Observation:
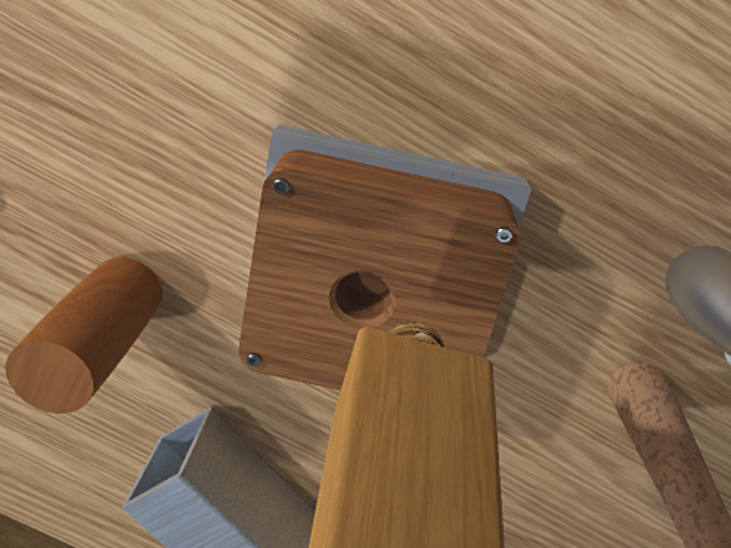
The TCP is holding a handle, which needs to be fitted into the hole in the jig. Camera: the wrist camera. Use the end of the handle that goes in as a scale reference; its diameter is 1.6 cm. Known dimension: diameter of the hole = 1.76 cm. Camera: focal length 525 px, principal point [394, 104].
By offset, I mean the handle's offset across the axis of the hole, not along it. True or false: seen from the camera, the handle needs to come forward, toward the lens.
False

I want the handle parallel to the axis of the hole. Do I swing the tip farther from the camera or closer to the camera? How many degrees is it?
4 degrees farther

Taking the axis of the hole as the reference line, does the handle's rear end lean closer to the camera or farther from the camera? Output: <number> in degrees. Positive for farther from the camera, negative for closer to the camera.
4

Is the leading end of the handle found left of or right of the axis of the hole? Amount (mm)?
15 mm right

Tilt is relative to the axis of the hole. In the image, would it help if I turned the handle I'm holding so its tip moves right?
No

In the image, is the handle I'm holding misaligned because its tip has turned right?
Yes
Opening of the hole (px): [362, 299]
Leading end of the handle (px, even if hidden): [413, 345]
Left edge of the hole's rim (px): [334, 296]
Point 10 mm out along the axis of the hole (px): [358, 322]
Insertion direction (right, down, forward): [0.06, -0.29, 0.96]

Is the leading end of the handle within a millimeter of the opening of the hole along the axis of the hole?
No
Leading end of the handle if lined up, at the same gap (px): [348, 374]
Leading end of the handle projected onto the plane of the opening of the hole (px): [415, 274]
